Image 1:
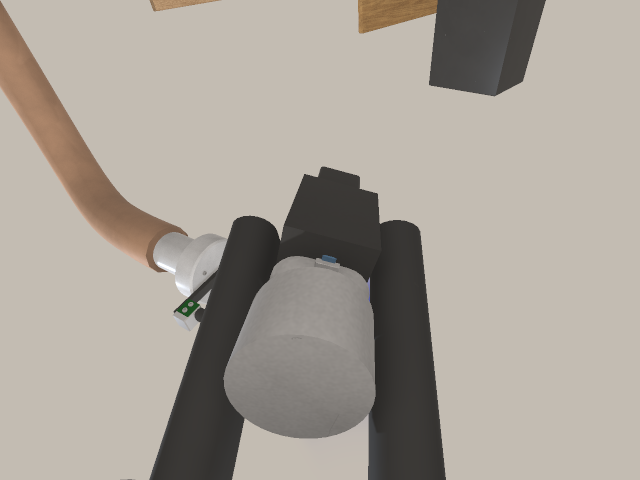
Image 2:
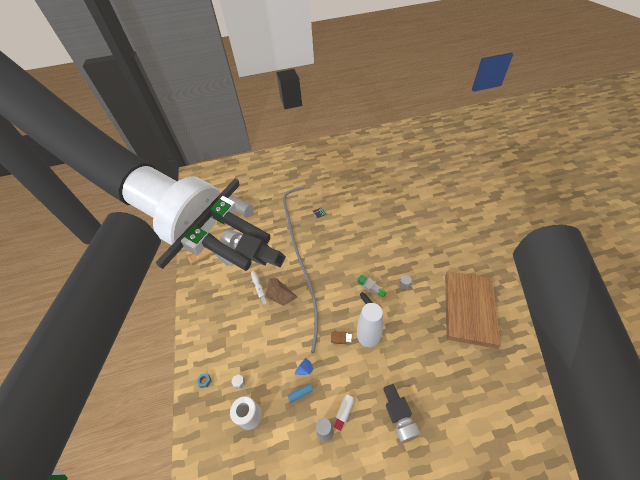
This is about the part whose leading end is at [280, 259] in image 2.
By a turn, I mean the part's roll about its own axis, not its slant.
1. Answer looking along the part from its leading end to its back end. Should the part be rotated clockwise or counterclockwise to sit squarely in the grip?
Clockwise
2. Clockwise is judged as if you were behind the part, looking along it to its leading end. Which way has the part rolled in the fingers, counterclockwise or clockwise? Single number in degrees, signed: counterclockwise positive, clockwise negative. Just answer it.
-15
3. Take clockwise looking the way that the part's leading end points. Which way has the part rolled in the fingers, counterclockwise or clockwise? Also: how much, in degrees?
Clockwise, 15°
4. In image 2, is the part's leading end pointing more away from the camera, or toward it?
Toward
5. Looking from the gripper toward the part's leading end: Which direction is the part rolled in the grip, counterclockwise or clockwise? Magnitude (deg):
Clockwise, 15°
